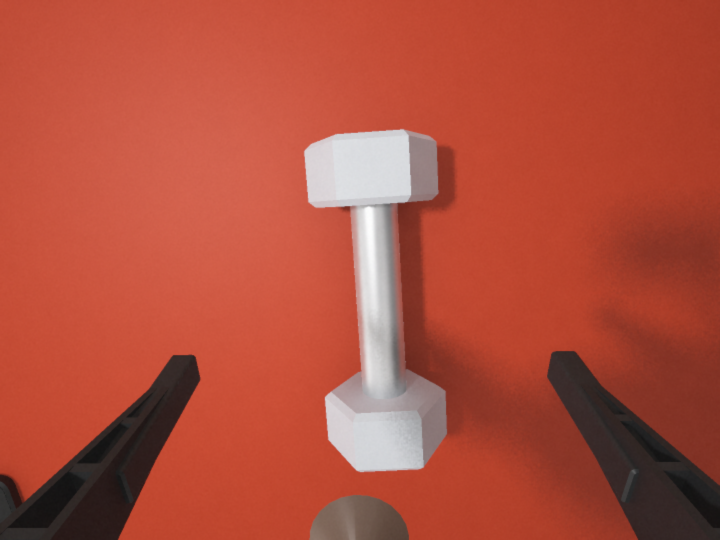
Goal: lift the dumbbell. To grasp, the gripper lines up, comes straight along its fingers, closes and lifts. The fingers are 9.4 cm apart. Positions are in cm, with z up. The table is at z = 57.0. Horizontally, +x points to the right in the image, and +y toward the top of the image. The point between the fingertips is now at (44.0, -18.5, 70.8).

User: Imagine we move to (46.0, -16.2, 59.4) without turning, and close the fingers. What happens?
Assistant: It swings in the fingers, since they grip too far from its center of mass.

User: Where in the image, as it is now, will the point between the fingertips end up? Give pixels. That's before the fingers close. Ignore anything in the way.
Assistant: (407, 241)
